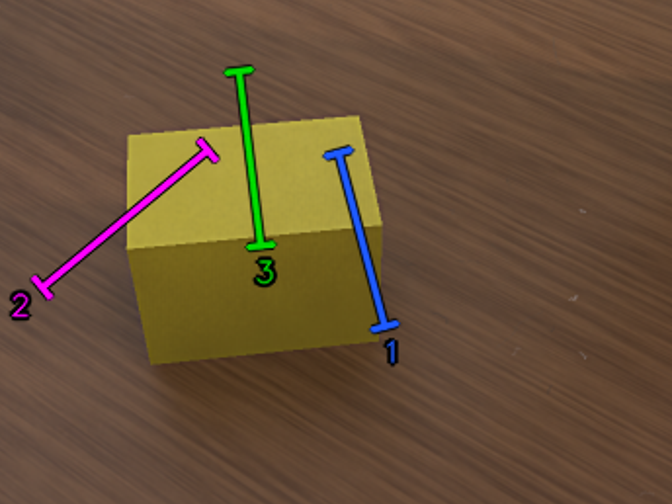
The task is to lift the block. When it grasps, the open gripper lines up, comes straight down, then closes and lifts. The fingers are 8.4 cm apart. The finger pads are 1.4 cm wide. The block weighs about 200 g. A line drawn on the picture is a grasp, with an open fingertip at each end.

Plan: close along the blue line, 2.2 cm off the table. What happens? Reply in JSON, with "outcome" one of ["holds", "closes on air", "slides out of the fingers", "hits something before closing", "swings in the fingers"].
{"outcome": "holds"}
